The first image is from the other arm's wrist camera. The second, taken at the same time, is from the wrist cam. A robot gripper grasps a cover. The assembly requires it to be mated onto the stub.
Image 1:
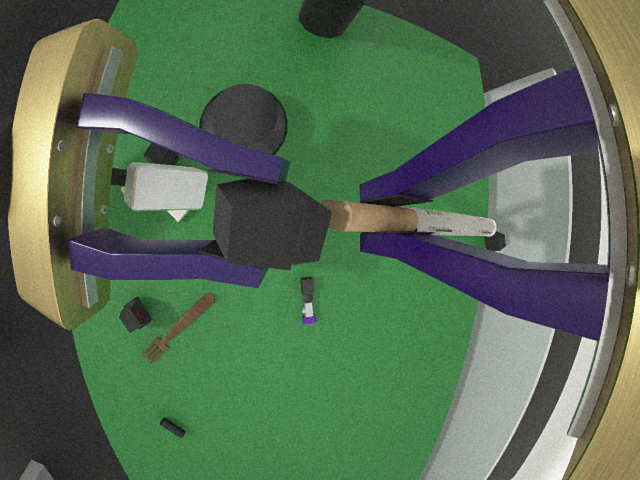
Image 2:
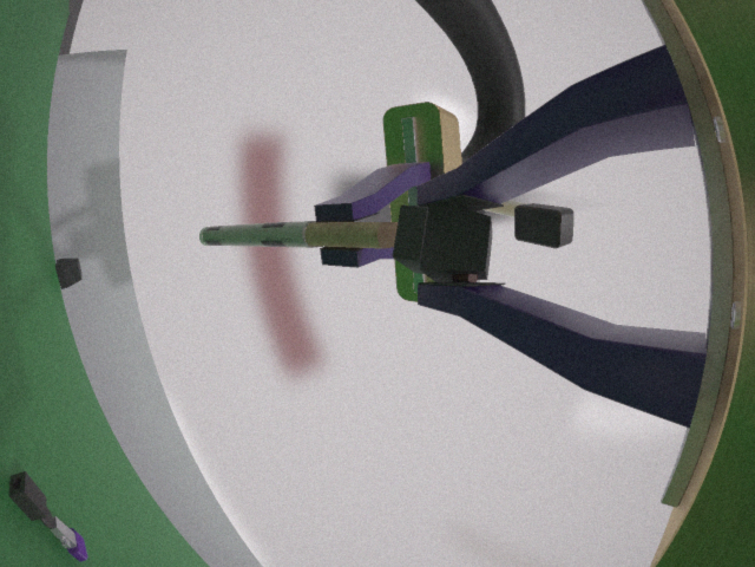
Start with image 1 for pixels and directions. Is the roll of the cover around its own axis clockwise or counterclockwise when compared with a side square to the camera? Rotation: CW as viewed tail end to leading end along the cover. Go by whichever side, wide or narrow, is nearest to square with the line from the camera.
clockwise
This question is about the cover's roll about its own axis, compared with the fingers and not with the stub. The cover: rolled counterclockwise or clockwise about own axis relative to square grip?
clockwise
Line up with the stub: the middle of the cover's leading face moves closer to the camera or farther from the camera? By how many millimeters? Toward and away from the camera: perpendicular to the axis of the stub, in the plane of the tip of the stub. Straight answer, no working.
closer, 5 mm
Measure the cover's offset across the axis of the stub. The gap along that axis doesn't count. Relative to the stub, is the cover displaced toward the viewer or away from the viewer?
Away from the viewer
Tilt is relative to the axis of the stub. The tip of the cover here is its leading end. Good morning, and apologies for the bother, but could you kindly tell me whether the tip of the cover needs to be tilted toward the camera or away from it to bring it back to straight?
Toward
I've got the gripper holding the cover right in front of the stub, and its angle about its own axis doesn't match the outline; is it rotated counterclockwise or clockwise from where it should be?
It's rotated 18.3° clockwise from where it should be.
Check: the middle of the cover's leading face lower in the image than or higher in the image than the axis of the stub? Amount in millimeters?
lower, 2 mm
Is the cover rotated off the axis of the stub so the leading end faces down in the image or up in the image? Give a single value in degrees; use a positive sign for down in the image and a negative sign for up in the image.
-3.2
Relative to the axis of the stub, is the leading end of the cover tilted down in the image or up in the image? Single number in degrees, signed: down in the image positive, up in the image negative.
-3.2
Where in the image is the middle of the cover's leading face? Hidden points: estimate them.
(302, 218)
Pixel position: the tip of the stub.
(333, 214)
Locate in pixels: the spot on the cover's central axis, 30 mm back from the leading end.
(229, 221)
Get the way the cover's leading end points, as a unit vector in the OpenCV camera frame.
[0.81, -0.07, 0.58]
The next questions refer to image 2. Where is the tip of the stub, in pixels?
(390, 234)
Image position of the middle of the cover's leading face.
(409, 242)
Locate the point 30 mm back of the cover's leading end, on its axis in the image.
(481, 249)
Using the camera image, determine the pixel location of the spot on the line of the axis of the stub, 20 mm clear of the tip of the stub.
(433, 236)
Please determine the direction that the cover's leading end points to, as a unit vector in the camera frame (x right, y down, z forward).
[-0.91, -0.13, 0.39]
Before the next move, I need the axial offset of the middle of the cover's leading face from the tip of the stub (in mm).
11 mm
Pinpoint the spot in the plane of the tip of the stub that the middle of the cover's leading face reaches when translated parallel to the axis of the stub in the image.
(385, 241)
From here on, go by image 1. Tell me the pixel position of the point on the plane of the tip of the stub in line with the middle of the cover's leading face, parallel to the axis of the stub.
(325, 219)
